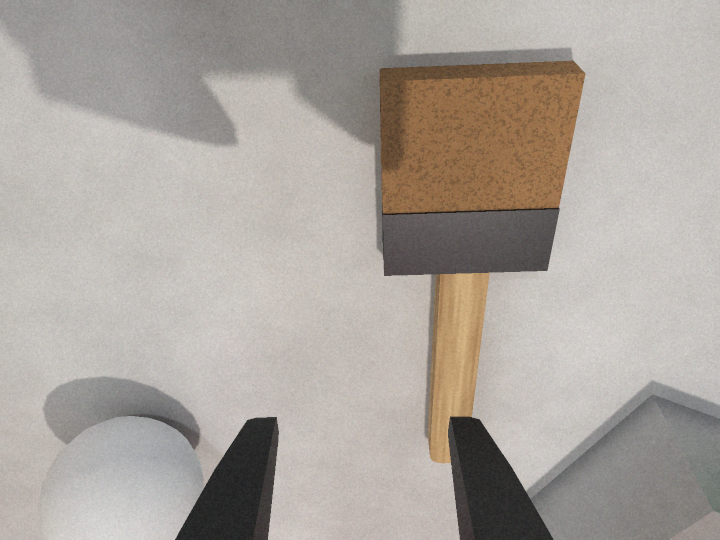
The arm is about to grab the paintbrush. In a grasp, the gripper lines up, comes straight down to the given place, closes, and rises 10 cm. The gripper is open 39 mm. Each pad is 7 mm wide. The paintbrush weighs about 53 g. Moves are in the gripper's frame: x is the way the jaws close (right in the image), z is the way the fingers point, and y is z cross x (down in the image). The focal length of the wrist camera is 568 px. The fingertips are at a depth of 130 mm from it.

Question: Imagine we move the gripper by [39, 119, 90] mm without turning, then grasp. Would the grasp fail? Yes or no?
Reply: No

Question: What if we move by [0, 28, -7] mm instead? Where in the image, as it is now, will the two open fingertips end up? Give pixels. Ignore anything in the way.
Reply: [285, 519] and [442, 518]

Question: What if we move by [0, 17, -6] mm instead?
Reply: [281, 490] and [445, 490]

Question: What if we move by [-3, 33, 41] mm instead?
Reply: [293, 384] and [415, 383]

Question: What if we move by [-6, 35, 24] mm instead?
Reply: [277, 430] and [407, 429]

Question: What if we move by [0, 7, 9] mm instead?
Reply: [284, 410] and [441, 410]

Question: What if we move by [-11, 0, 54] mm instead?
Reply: [261, 278] and [390, 278]

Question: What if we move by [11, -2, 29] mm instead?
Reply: [330, 331] and [476, 330]
